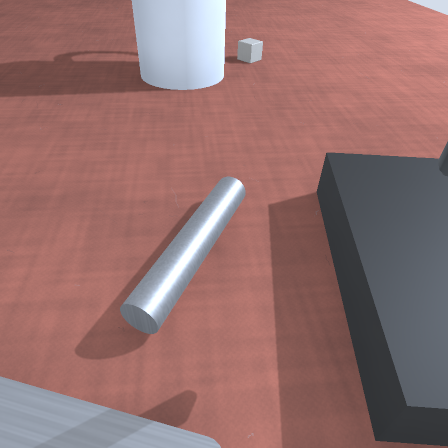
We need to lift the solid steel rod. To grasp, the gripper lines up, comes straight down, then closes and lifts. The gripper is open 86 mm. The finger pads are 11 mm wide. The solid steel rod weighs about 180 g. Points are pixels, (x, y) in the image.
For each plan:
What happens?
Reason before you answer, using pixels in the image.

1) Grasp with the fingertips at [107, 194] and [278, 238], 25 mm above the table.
Way in: clear.
Between the pads: nothing. They close 7 mm short of it.
Answer: The fingers miss it, and close on air.
